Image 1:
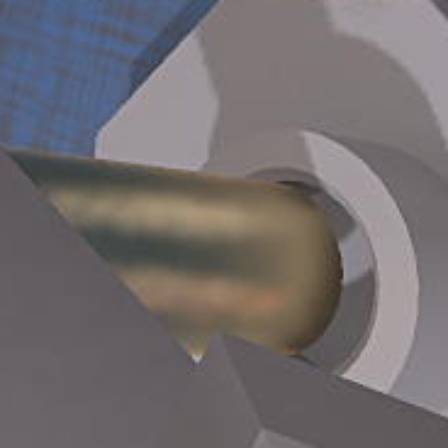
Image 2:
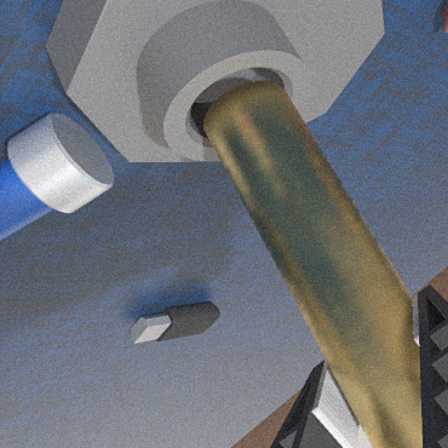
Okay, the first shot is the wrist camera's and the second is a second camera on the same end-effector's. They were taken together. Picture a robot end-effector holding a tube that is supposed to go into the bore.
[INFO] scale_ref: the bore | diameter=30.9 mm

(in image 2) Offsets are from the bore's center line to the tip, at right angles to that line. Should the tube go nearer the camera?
Yes
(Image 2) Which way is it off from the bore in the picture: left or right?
Right
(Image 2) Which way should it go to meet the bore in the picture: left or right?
Left
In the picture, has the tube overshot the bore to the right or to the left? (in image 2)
It has overshot to the right.
